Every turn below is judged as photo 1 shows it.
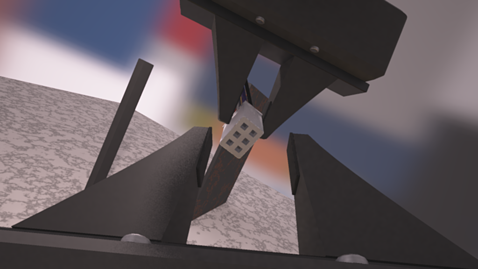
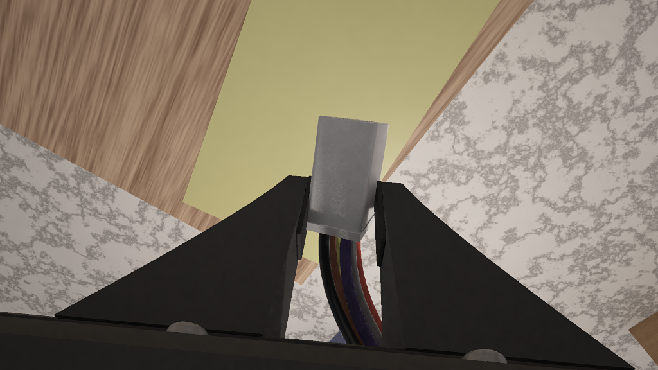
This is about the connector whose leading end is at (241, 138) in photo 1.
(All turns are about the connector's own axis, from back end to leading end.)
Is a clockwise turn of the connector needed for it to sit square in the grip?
no

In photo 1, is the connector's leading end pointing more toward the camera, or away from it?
toward

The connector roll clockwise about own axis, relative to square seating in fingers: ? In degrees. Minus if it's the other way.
14.1
